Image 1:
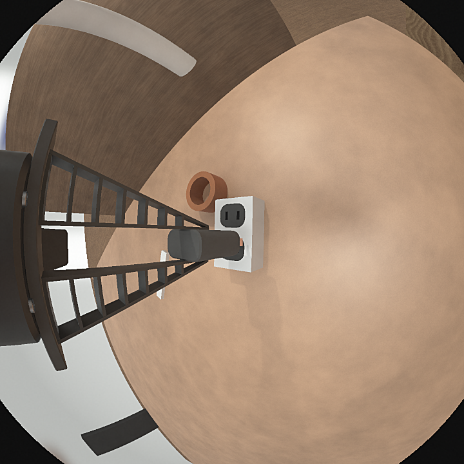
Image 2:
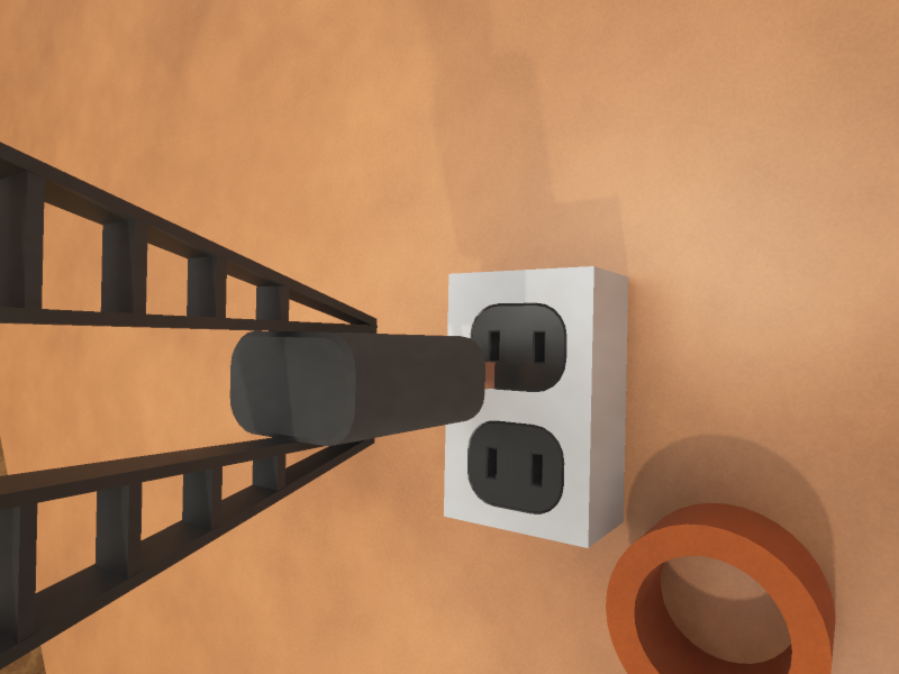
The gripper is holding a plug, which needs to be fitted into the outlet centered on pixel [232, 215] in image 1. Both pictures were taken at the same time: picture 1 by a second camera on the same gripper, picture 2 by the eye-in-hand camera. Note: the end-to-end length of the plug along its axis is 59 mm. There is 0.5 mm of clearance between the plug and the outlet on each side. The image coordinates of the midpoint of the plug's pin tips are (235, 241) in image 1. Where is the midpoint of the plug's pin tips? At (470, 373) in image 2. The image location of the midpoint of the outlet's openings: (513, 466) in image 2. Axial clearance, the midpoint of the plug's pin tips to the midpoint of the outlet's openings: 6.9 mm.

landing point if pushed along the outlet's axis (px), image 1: (239, 241)
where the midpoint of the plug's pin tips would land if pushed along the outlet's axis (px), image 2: (484, 372)
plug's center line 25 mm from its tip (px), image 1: (217, 242)
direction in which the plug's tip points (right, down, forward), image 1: [0.56, 0.01, 0.83]
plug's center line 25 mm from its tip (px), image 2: (408, 377)
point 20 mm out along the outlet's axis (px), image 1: (218, 213)
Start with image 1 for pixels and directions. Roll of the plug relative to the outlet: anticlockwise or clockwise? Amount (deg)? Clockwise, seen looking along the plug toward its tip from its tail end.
0.0°
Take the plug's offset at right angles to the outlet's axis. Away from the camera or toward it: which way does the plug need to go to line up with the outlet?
away
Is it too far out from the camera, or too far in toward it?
Too far in toward the camera, 9.7 mm.
